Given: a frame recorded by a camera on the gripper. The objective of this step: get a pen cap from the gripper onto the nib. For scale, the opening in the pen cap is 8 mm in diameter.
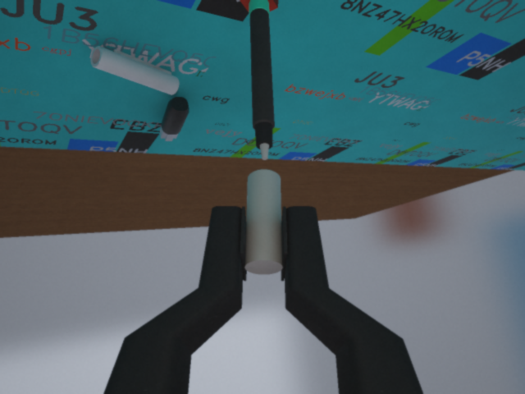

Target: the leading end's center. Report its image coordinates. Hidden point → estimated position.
(264, 178)
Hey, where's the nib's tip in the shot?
(264, 158)
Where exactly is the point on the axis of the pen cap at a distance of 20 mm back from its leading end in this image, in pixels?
(263, 228)
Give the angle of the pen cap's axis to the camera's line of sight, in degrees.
55
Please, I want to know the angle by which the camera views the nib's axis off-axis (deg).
61
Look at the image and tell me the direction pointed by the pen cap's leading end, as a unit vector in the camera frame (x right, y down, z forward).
[0.00, -0.84, 0.54]
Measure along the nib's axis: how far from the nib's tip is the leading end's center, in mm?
6 mm
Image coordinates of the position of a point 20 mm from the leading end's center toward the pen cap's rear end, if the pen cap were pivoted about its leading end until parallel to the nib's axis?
(265, 232)
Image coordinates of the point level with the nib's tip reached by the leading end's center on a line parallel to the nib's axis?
(263, 163)
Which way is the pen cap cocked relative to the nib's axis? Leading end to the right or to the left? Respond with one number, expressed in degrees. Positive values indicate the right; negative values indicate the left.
2
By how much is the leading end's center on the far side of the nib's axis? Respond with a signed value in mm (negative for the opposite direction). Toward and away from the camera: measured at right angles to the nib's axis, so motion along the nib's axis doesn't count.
3
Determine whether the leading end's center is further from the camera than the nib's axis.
yes
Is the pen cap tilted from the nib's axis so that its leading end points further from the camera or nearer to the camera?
further
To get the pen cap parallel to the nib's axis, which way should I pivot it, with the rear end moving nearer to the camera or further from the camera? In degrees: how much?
9 deg further
